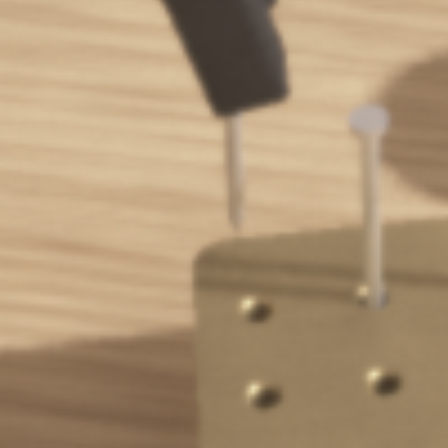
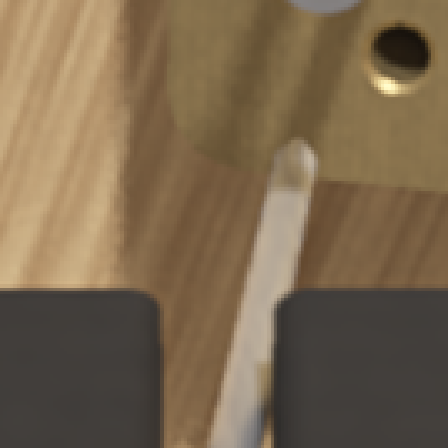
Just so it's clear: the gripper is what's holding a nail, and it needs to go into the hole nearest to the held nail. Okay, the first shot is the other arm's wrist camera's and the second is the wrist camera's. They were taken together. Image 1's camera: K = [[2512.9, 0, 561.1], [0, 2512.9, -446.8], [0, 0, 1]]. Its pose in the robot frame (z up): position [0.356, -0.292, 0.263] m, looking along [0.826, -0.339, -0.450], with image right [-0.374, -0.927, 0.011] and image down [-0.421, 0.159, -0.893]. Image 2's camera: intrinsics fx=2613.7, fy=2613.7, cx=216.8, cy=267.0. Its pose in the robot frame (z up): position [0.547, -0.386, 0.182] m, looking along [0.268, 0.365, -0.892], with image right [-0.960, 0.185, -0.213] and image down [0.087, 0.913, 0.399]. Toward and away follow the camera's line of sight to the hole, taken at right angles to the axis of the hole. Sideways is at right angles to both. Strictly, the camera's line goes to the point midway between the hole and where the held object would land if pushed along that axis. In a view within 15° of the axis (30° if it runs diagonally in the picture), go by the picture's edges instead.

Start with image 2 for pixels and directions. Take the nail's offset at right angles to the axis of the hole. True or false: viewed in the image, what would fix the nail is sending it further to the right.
True
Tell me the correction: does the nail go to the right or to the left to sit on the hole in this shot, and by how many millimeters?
To the right, 3 millimeters
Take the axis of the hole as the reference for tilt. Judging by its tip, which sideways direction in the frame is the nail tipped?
Left
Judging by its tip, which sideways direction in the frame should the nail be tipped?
Right
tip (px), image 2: (299, 141)
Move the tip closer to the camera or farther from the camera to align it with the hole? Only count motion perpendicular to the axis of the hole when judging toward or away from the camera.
closer
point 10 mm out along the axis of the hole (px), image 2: (368, 124)
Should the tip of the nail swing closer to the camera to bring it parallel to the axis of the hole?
yes
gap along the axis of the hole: 9 mm
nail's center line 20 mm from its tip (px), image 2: (265, 304)
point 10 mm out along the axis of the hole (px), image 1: (254, 243)
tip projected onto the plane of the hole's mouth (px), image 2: (329, 83)
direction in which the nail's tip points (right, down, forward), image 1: [-0.04, 0.84, 0.54]
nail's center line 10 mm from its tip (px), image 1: (234, 171)
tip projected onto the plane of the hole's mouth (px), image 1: (240, 289)
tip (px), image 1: (237, 232)
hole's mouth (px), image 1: (258, 310)
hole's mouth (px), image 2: (399, 57)
